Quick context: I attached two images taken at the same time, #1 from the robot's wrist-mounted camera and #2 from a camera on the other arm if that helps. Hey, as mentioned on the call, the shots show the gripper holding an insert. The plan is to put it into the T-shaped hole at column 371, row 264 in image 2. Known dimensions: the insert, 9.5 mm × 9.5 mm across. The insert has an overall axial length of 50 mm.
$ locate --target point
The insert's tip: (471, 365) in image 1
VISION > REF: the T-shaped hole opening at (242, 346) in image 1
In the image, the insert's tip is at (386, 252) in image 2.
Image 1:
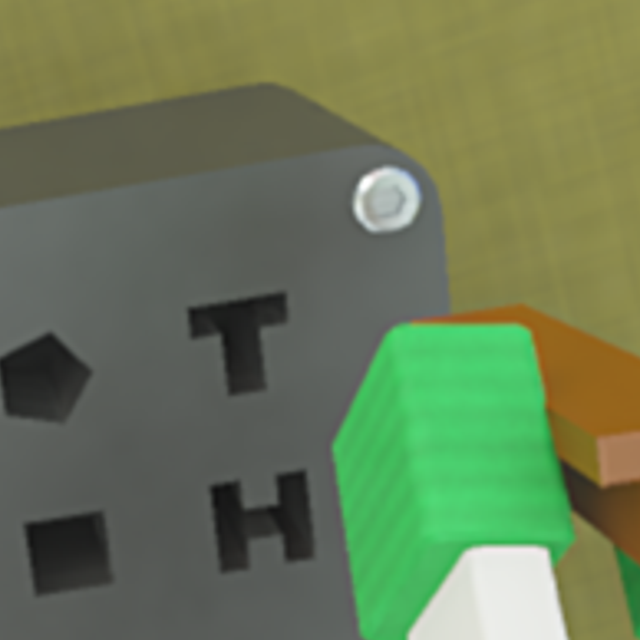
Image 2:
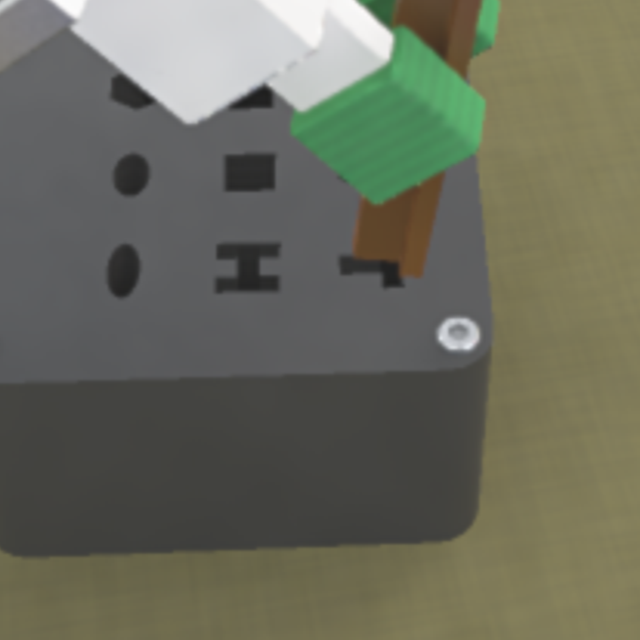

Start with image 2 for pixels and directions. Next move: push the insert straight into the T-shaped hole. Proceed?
Not yet. Swing the insert's rear end 7.4° to the left and 3.6° toward the viewer, pivoting on its tip. Move the insert 2.2 mm to the left and 15.9 mm away from the viewer. Then slide it straight in.
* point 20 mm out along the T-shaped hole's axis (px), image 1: (287, 408)
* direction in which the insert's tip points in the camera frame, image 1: [0.08, -0.18, 0.98]
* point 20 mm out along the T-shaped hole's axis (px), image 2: (371, 175)
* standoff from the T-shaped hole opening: 21.2 mm
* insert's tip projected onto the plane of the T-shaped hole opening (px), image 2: (385, 345)
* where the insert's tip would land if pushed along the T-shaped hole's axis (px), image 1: (401, 304)
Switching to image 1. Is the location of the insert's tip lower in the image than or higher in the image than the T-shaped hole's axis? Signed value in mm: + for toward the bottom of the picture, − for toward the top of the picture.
-4.3
